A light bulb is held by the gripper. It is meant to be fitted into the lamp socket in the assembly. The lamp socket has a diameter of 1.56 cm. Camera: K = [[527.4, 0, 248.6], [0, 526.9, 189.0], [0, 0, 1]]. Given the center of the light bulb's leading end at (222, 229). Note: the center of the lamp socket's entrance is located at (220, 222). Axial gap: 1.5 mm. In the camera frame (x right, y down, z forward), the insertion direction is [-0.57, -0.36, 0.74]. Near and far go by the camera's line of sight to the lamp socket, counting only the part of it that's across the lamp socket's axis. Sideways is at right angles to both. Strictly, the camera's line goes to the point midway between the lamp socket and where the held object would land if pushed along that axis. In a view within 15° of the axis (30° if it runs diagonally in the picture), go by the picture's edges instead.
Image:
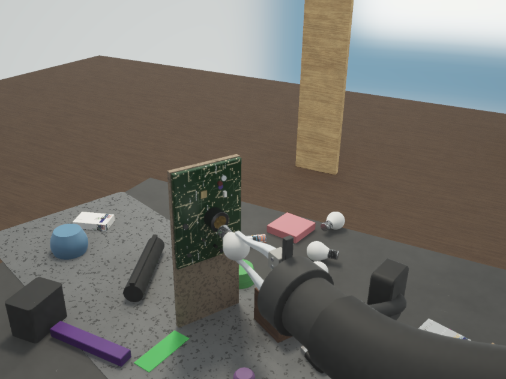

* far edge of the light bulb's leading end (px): (225, 231)
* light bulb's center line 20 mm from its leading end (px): (231, 240)
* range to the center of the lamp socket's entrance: 58.0 cm
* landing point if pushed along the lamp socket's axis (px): (221, 229)
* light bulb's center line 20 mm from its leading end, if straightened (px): (232, 237)
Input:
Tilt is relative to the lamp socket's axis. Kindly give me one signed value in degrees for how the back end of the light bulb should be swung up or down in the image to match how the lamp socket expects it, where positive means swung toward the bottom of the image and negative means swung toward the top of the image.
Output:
-10°
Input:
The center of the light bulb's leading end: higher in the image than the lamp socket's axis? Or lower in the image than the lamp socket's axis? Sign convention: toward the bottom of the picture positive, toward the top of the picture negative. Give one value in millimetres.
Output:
4.7
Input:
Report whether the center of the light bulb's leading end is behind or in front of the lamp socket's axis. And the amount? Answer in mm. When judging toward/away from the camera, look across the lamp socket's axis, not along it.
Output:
behind, 8.1 mm
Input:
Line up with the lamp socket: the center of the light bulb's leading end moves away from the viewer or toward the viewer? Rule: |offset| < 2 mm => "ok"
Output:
toward
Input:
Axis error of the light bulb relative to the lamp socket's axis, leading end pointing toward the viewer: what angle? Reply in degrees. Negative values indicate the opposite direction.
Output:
7
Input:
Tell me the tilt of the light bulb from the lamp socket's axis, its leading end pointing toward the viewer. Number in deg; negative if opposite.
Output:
7
